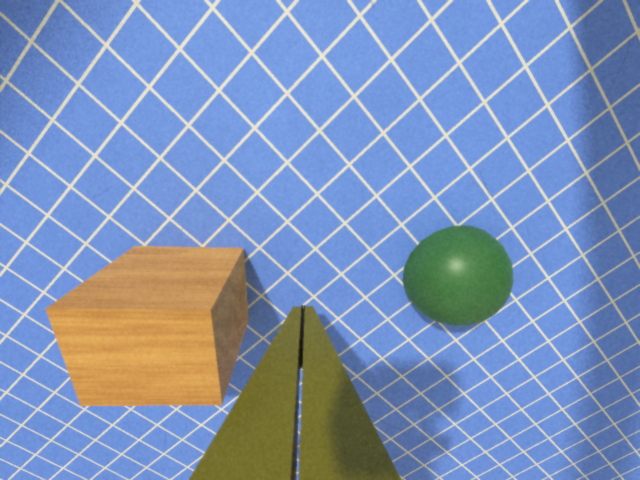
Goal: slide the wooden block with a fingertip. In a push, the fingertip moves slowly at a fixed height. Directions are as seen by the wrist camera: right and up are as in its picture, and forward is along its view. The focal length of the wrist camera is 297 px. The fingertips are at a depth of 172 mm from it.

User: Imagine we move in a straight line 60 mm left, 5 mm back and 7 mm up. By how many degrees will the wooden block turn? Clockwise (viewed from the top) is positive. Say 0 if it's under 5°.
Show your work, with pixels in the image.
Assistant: The push goes from (303, 313) to (196, 303).
In the image, it goes mostly left.
The center of mass is at (173, 316). Projected to the push's height, it's at (183, 301).
The push's line passes through the center of mass.
Pushing left, through the center of mass, slides it with almost no turn.
Answer: 0

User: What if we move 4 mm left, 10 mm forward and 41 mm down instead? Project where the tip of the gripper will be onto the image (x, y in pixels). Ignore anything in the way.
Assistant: (297, 376)

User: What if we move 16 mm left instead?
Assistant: (276, 313)
